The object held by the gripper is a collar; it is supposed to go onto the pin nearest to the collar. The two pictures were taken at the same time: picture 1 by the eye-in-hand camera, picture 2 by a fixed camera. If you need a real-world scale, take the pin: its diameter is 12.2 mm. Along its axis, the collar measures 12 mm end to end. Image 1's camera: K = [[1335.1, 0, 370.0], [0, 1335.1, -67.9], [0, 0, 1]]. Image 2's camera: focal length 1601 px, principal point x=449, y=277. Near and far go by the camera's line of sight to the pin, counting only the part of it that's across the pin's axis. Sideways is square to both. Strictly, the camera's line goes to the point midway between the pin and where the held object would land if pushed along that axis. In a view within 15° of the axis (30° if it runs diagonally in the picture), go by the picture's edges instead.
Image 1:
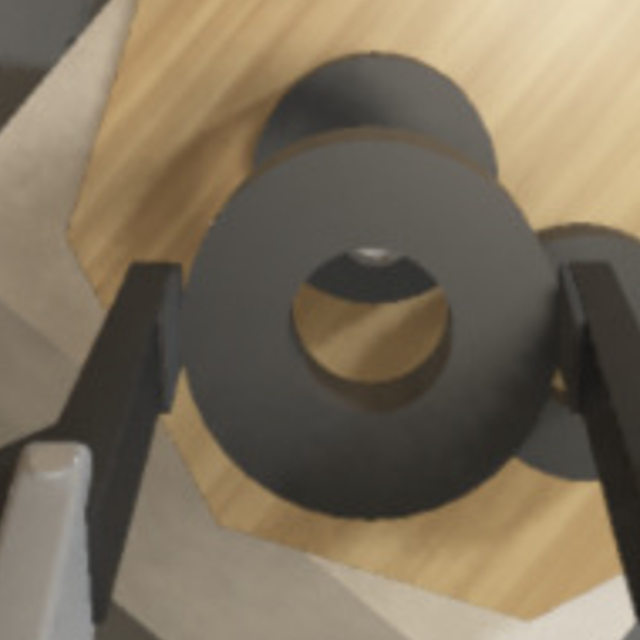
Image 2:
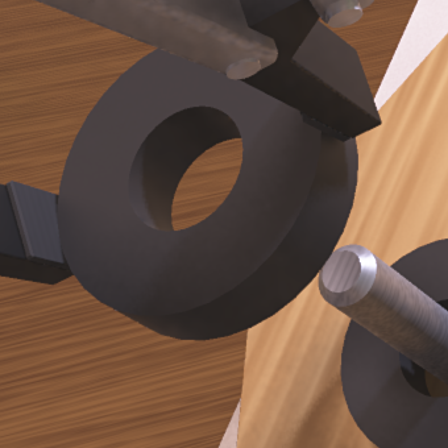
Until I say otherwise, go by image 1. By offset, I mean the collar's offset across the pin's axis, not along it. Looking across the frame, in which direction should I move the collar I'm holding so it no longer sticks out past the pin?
To the right.

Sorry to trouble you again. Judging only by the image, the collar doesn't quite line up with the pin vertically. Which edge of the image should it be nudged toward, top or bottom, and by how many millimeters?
Top, 1 mm

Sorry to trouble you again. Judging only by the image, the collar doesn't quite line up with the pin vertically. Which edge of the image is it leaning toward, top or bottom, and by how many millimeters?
Bottom, 1 mm

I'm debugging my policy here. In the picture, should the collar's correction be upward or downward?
Upward
